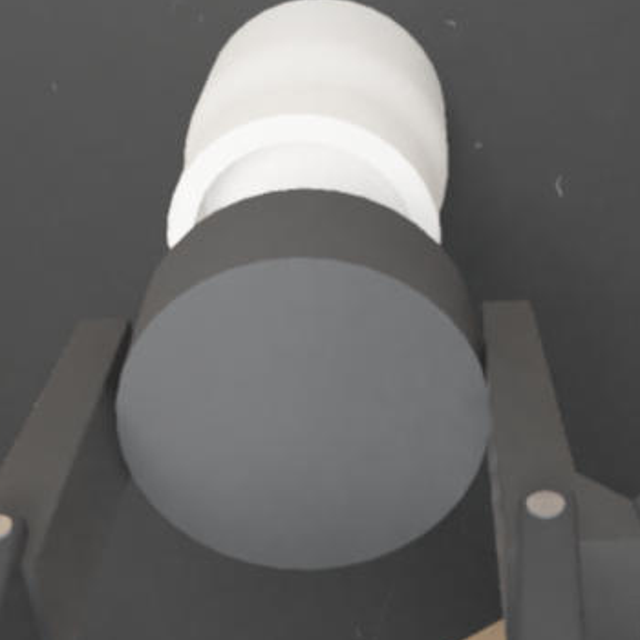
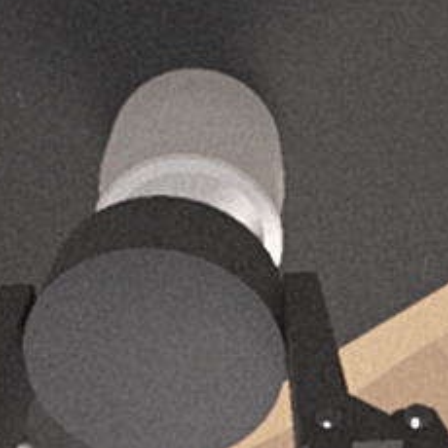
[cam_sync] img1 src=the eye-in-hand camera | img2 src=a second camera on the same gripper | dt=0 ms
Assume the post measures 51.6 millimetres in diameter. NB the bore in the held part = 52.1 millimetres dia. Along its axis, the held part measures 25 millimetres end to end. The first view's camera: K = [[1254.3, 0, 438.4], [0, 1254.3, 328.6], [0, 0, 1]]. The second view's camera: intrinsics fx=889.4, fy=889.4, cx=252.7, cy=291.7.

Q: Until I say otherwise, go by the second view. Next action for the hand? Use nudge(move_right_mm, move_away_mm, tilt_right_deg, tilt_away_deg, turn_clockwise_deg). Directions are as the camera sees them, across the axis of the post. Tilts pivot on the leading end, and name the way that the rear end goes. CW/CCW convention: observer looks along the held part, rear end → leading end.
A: nudge(3.3, 1.2, 2, -1, 0)
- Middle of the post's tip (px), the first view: (304, 245)
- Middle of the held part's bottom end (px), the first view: (309, 340)
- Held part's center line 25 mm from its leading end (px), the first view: (305, 423)
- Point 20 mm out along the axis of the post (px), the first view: (296, 295)
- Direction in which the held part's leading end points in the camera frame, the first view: [-0.06, -0.49, 0.87]
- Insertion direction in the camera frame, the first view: [-0.02, -0.50, 0.87]
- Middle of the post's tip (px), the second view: (186, 245)
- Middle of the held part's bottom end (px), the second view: (167, 301)
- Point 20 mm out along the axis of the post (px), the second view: (183, 281)
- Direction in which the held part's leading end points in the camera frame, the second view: [0.02, -0.51, 0.86]
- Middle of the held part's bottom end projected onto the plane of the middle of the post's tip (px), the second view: (174, 239)
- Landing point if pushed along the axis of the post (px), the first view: (321, 253)

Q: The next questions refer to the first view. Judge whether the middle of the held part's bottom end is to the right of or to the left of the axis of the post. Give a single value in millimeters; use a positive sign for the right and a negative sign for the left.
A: 3.4

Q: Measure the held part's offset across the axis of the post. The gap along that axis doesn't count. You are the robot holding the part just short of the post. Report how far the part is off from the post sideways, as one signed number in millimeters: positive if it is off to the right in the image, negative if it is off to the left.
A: +3.4 mm
